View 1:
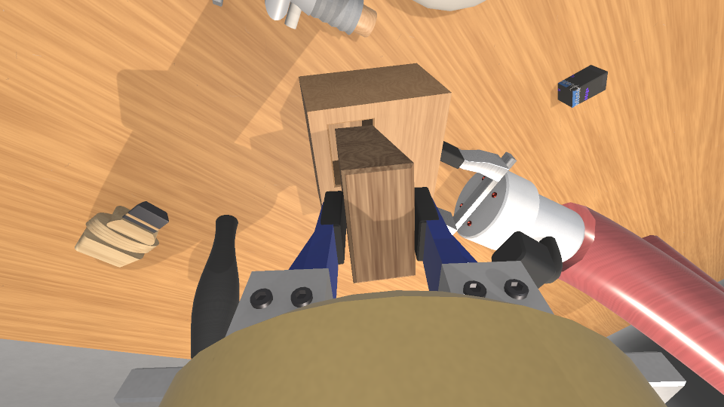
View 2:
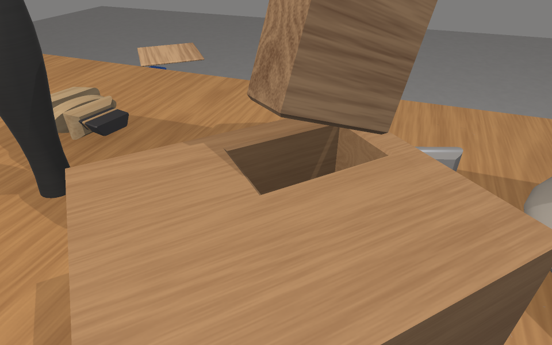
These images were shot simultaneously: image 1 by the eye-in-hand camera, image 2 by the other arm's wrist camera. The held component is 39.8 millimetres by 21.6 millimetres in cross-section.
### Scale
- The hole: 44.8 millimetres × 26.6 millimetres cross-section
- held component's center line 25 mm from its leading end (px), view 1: [360, 171]
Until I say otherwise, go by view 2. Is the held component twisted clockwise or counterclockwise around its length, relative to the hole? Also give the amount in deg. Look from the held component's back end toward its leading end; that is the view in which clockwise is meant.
1 degree clockwise
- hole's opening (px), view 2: [307, 150]
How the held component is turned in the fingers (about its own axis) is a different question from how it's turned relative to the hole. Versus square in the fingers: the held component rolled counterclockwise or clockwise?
counterclockwise
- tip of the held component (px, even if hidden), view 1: [356, 160]
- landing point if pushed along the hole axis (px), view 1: [352, 150]
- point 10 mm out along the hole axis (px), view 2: [308, 122]
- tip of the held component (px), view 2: [317, 117]
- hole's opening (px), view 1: [353, 155]
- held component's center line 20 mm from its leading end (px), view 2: [337, 51]
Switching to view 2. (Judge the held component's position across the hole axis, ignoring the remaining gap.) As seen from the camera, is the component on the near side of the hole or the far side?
far
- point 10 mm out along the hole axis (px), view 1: [356, 163]
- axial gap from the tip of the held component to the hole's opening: 10.9 mm
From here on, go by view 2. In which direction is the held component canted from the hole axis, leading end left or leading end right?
left
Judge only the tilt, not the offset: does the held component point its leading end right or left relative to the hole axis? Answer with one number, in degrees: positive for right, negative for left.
-13
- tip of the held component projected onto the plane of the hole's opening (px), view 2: [315, 148]
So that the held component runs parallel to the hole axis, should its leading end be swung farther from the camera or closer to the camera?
farther
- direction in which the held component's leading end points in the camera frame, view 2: [-0.26, 0.92, 0.31]
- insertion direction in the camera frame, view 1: [-0.24, -0.65, 0.72]
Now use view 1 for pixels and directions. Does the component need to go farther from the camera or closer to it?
Farther from the camera, by 3.1 mm.
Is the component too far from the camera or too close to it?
Too close to the camera, by 3.1 mm.
